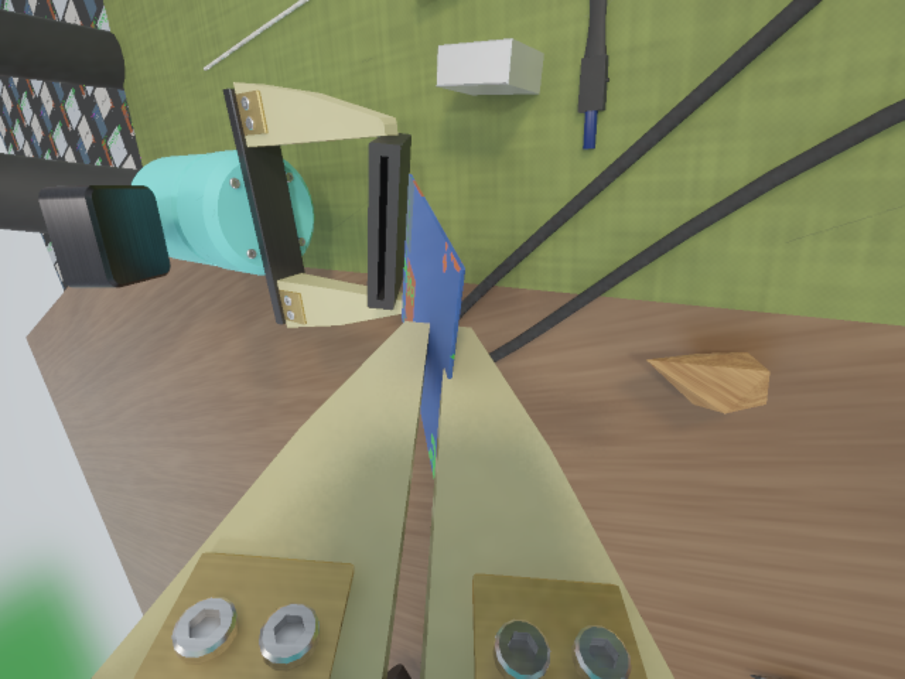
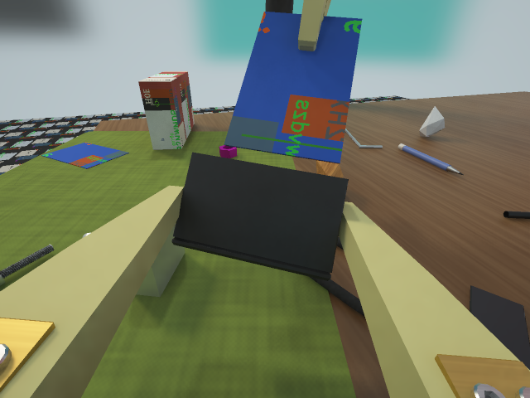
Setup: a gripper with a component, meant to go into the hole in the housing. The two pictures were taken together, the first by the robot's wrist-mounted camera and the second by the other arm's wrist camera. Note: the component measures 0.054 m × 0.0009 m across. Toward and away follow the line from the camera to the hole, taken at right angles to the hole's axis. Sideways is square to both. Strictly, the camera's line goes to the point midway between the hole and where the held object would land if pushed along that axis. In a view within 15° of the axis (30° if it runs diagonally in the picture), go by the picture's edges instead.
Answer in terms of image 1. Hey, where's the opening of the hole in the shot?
(382, 234)
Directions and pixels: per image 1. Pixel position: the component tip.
(406, 250)
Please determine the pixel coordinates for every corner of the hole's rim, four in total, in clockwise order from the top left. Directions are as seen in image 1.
(380, 155), (388, 156), (384, 300), (377, 299)
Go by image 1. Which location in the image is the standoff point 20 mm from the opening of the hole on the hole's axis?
(373, 251)
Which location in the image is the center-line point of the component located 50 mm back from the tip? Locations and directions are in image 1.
(424, 312)
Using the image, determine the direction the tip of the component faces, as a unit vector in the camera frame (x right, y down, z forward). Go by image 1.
[-0.19, -0.49, 0.85]
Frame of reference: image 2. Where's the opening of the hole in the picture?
(268, 167)
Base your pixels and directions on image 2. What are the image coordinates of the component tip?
(279, 154)
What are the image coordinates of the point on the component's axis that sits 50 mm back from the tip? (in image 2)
(299, 67)
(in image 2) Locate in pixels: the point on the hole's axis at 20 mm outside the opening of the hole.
(277, 122)
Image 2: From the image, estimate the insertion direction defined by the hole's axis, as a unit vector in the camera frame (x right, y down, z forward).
[-0.20, 0.98, -0.08]
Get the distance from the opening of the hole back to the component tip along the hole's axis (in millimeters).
9.1 mm
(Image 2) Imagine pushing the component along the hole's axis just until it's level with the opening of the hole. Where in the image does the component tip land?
(276, 173)
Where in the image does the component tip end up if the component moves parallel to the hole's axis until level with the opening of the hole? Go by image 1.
(408, 242)
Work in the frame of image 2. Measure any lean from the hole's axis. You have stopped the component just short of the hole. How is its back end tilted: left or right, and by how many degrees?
Right, 2°
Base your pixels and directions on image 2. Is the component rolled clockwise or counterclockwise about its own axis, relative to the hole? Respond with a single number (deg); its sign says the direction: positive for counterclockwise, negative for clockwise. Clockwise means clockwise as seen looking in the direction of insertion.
0
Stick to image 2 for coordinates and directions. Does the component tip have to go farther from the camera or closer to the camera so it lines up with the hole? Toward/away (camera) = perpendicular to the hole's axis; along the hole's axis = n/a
Closer
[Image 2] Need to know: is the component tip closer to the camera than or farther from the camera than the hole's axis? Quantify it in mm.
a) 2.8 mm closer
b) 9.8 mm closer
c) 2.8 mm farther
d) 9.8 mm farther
d
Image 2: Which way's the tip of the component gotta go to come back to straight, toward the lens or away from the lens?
Away
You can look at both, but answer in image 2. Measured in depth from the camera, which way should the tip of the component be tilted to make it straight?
Away from the camera
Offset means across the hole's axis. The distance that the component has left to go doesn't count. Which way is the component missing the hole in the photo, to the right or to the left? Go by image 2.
It's missing it to the right.
